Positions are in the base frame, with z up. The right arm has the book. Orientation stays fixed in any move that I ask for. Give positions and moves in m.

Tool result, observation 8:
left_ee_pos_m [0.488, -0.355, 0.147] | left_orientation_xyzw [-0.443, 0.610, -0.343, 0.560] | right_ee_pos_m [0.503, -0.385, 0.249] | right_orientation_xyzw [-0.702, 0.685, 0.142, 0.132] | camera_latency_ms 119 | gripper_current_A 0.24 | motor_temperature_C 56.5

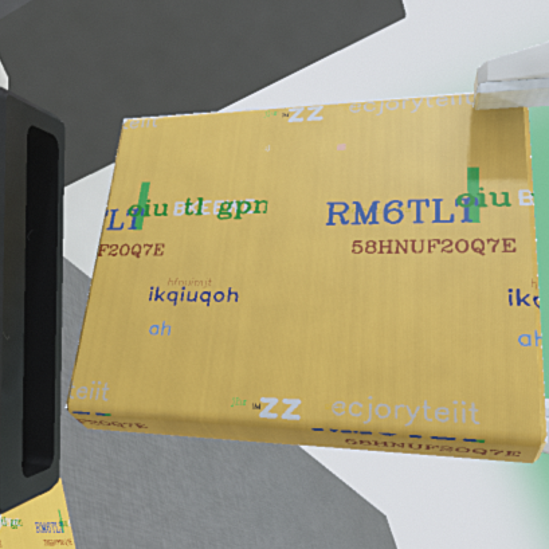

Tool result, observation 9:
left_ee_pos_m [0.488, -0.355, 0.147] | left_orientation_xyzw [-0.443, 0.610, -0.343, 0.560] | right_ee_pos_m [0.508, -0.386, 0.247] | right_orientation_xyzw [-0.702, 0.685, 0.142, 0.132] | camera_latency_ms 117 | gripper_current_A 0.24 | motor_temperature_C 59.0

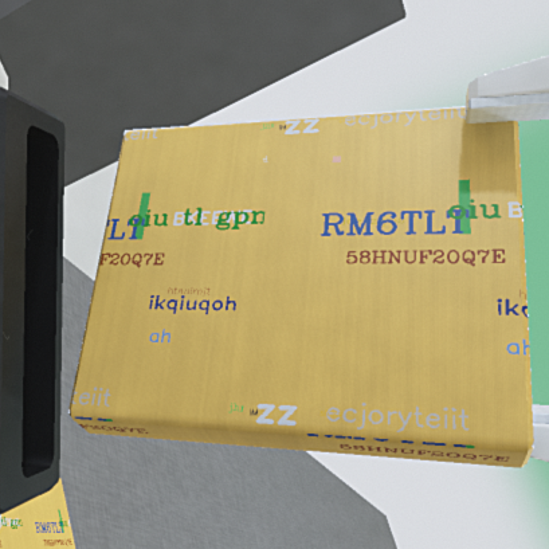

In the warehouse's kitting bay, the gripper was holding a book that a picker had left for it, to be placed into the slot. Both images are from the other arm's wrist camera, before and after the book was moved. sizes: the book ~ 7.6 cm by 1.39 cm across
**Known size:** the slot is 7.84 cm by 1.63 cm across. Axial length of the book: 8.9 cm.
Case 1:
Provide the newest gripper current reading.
0.24 A

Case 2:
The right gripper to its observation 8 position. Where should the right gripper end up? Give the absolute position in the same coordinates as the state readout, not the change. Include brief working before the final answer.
Now at [0.508, -0.386, 0.247]
Move by [-0.005, 0.001, 0.002]
x: 0.508 - 0.005 = 0.503
y: -0.386 + 0.001 = -0.385
z: 0.247 + 0.002 = 0.249
=> [0.503, -0.385, 0.249]
